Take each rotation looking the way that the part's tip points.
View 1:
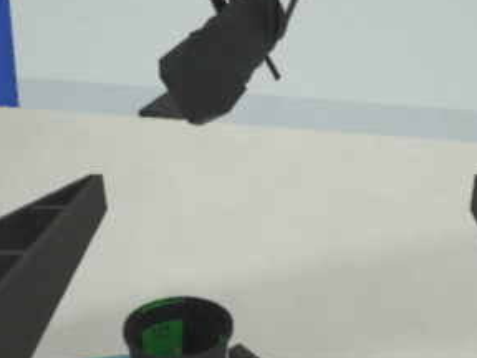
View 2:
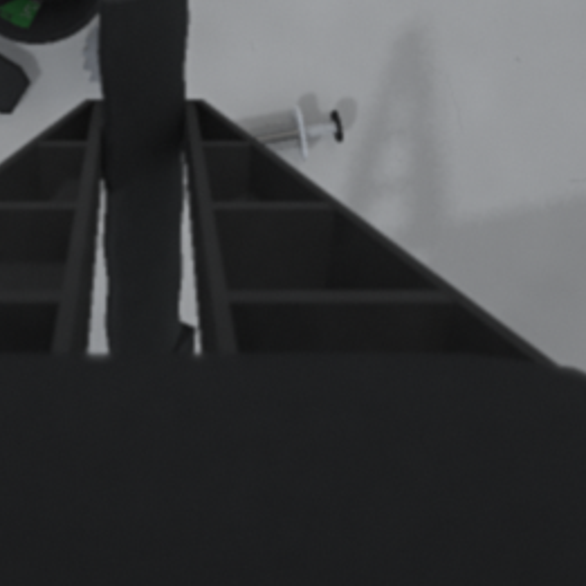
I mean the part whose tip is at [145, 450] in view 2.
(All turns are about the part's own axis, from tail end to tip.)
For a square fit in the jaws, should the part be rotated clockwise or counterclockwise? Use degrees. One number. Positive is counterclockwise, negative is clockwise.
30
